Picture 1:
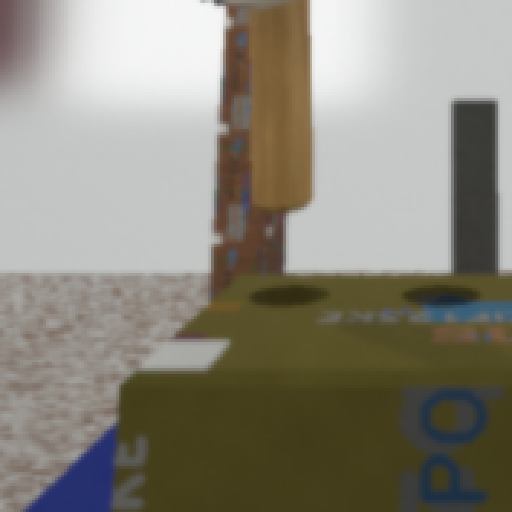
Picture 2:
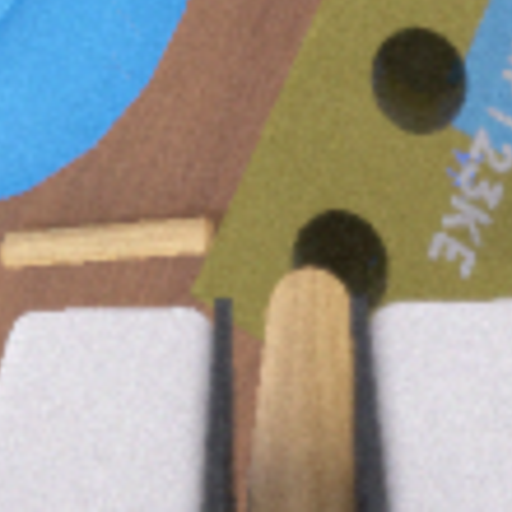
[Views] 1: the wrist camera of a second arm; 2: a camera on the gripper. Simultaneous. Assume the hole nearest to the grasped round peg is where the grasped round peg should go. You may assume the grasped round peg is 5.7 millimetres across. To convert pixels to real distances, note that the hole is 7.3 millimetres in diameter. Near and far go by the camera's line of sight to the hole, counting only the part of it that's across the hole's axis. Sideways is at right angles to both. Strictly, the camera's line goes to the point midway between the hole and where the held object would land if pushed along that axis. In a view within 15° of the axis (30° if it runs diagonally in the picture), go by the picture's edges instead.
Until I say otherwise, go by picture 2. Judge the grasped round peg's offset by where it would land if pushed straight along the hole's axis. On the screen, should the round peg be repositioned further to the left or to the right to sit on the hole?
It should be repositioned further to the right.

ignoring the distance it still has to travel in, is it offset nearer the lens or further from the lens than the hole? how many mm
further from the lens, 0.9 mm

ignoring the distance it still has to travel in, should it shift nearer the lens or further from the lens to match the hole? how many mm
nearer the lens, 0.9 mm

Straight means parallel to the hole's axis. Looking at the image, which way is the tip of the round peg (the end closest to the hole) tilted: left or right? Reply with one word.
left

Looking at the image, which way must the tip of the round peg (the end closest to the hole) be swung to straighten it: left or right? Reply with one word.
right
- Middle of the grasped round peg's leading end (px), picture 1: x=283, y=206
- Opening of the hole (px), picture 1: x=289, y=295
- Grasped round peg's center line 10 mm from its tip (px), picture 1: x=281, y=99
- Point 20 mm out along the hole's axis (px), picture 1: x=295, y=74
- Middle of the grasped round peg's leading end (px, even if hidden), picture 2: x=310, y=312
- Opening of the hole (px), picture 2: x=339, y=266
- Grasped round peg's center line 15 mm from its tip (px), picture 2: x=305, y=435
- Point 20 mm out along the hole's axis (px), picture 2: x=302, y=380
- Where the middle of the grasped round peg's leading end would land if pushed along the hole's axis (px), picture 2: x=324, y=273
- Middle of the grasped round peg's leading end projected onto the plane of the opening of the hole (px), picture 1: x=280, y=292

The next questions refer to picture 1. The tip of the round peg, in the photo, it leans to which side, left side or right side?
right

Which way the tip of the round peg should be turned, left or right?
It should be turned to the left.
